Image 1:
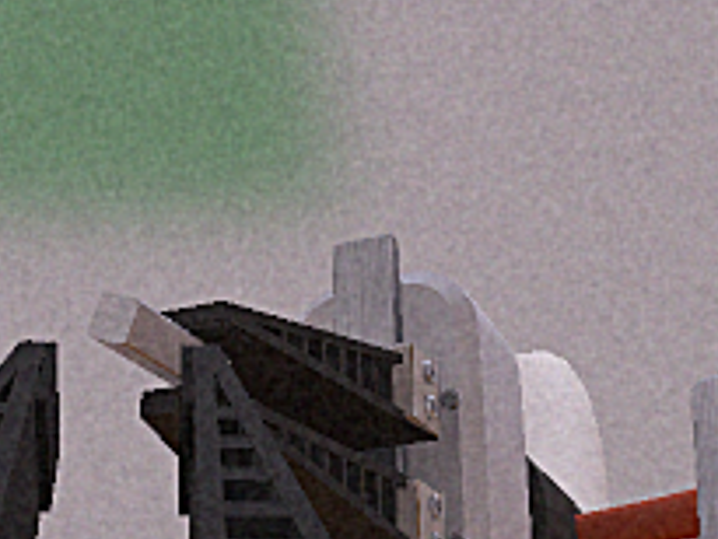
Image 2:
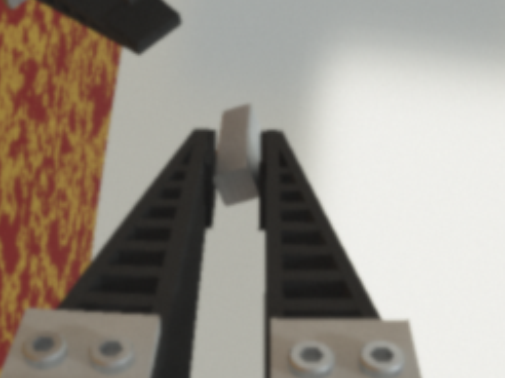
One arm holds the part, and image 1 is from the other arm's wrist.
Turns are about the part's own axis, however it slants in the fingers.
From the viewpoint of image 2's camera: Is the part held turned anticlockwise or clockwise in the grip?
Anticlockwise

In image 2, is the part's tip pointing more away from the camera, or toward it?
Away

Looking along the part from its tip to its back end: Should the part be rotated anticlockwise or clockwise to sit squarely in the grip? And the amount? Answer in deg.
Anticlockwise, 19.9 deg

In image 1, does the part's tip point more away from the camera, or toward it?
Toward
